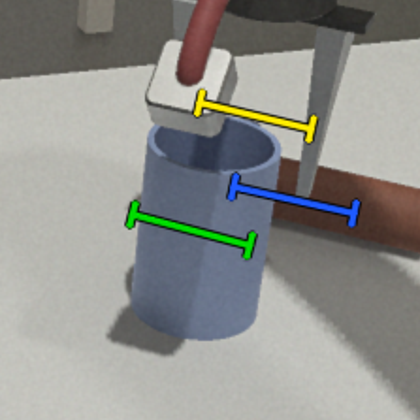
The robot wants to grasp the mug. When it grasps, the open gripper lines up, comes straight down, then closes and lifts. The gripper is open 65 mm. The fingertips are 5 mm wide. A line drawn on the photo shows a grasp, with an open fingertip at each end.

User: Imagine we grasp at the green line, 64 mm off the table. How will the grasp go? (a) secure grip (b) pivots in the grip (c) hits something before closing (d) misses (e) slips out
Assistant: e
